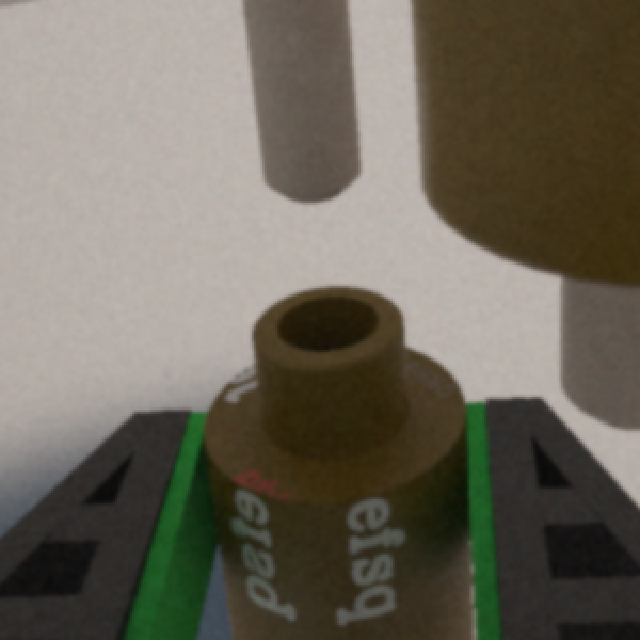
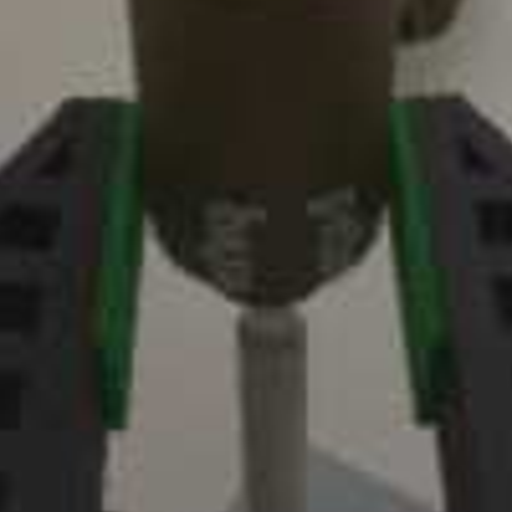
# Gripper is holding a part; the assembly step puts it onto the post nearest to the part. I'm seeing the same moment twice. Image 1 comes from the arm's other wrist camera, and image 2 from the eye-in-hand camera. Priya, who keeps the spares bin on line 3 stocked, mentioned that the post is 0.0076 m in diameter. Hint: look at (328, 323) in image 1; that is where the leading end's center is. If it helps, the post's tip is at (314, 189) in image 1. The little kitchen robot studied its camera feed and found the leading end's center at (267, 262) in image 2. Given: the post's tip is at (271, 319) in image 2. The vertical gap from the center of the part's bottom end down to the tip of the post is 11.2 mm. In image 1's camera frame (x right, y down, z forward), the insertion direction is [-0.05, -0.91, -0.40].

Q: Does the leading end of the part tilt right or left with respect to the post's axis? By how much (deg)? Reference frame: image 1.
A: 1 degree right
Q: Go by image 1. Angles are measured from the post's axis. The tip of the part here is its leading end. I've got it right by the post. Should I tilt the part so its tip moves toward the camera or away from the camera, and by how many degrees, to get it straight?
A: Tip toward the camera, 3°
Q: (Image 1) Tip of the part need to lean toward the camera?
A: Yes
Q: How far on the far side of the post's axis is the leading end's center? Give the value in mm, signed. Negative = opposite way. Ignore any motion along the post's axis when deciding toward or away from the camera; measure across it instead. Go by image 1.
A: -1.9
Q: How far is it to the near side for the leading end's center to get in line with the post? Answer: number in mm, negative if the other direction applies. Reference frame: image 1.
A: -1.9
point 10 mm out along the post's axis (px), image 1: (325, 297)
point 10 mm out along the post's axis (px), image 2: (270, 256)
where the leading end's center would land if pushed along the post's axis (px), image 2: (268, 332)
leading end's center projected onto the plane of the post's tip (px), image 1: (316, 200)
